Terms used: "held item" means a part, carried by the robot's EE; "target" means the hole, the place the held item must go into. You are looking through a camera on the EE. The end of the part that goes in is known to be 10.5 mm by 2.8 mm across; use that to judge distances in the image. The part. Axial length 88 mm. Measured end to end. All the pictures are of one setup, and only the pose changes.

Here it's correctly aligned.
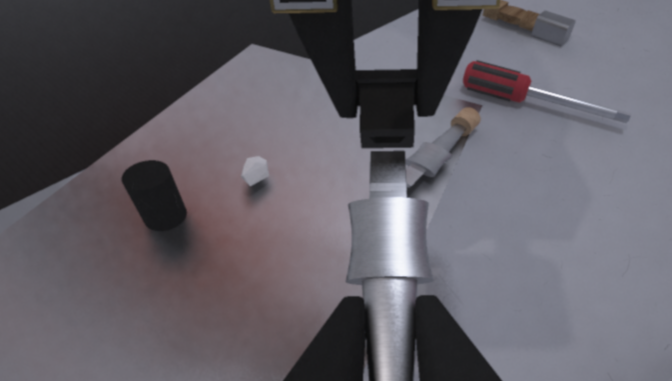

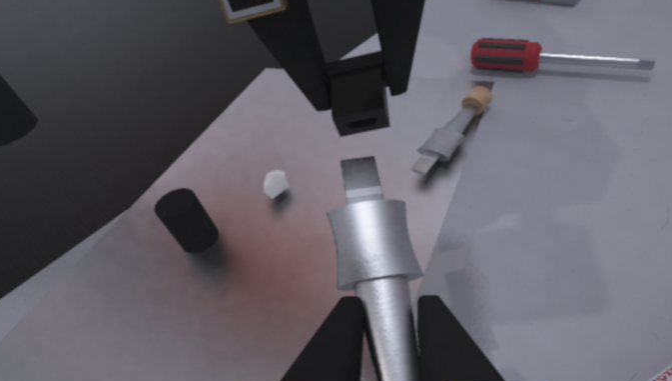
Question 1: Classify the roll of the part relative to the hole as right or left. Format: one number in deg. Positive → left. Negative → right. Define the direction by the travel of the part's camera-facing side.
-13

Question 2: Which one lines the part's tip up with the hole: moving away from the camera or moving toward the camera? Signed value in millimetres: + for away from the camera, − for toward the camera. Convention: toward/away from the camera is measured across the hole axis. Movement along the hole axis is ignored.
-3.1

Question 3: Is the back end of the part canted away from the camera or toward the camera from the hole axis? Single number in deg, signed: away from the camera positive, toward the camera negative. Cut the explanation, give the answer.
-2

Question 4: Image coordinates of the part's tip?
(357, 160)

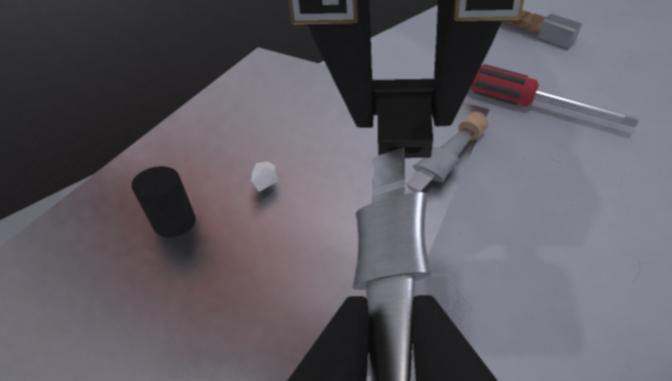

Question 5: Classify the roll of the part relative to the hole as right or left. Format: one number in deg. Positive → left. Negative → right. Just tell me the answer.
28

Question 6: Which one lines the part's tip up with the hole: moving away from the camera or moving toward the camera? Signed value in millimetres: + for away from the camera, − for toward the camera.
0.4

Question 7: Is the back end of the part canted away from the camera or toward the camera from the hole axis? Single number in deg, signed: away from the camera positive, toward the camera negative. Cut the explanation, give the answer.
-1

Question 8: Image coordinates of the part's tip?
(390, 154)

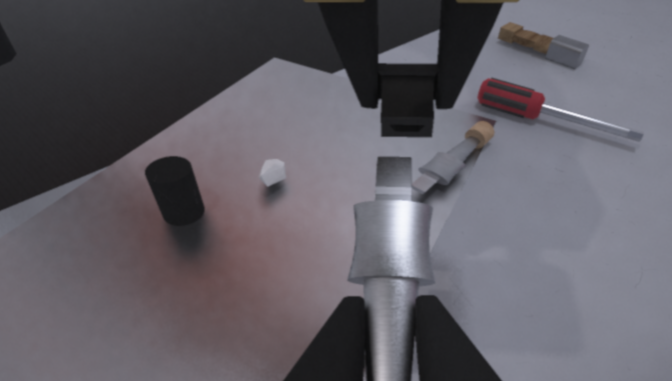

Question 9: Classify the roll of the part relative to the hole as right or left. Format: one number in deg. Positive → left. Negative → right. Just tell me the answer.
-1

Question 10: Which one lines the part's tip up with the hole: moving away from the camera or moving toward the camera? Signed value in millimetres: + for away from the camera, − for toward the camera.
-1.6

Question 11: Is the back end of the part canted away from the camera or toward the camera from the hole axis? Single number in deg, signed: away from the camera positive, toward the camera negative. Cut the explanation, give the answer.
0

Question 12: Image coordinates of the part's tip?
(394, 159)

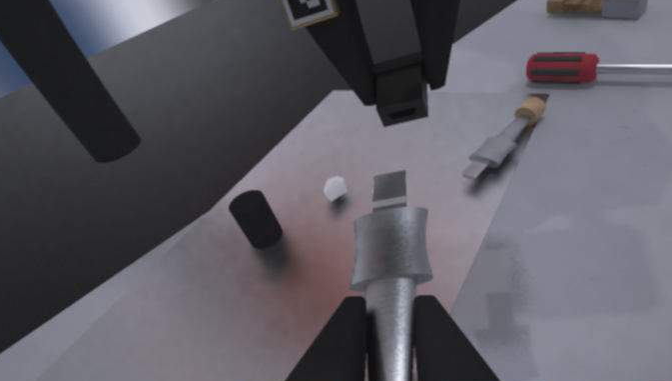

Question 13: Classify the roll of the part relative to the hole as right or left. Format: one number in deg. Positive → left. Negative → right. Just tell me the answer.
-3

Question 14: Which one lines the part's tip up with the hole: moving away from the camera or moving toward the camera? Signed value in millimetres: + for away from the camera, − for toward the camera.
-2.5

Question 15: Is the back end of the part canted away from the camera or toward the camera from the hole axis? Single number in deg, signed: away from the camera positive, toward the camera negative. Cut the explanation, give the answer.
-7

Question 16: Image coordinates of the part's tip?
(390, 176)

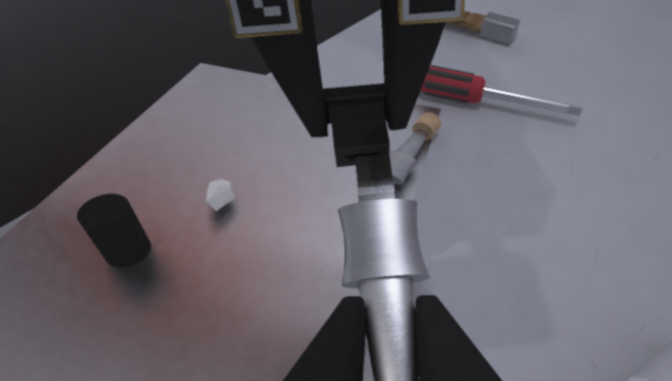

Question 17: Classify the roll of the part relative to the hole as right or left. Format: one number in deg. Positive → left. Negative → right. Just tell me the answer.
2

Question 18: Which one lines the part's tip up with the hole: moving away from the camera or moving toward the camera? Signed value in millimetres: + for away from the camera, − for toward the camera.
-1.0

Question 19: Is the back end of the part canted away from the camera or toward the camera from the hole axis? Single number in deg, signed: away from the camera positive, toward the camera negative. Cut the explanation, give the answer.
-2

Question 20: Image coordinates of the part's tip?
(372, 158)

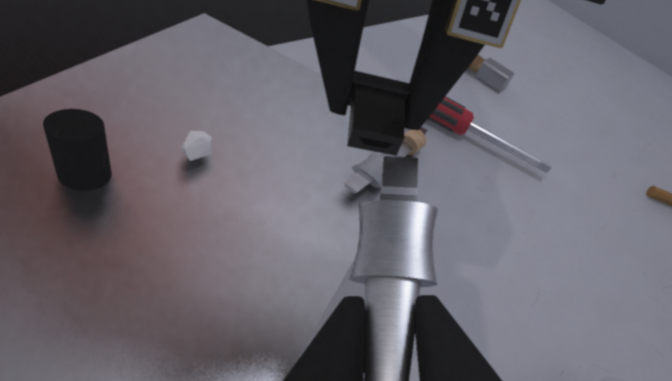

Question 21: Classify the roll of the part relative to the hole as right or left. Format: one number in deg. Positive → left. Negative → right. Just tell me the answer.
16

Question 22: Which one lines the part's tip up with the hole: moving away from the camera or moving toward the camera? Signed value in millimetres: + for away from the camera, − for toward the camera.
0.9

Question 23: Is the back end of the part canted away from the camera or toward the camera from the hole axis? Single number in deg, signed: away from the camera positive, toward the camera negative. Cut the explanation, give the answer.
-2

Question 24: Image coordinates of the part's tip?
(401, 159)

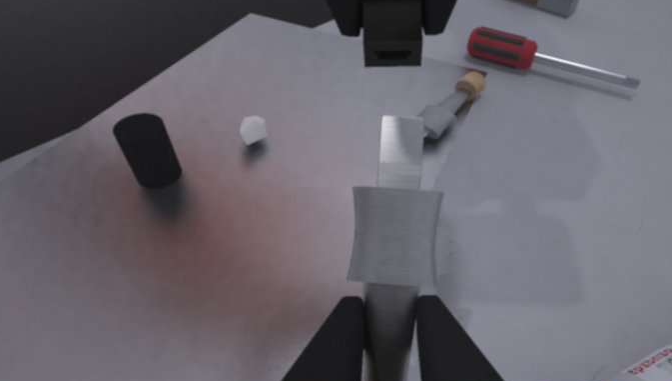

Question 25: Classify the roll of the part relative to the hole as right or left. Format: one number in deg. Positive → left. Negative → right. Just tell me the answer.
0

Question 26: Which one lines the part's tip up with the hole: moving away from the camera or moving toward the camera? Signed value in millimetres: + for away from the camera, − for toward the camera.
4.0

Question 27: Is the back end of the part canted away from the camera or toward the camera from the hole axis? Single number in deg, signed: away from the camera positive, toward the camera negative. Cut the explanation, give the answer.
27

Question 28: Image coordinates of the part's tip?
(403, 118)
